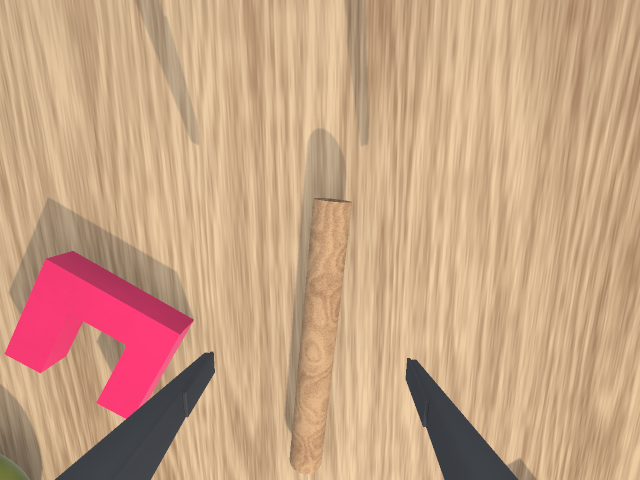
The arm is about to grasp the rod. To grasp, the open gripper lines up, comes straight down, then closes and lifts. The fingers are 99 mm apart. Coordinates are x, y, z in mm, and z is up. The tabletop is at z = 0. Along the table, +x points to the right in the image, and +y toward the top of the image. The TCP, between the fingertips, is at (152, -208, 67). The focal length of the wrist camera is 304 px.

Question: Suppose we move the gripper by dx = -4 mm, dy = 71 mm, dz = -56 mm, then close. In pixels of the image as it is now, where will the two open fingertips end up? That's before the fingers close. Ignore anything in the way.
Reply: (232, 213) and (384, 216)

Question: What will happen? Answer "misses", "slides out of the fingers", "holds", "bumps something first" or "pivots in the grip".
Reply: holds
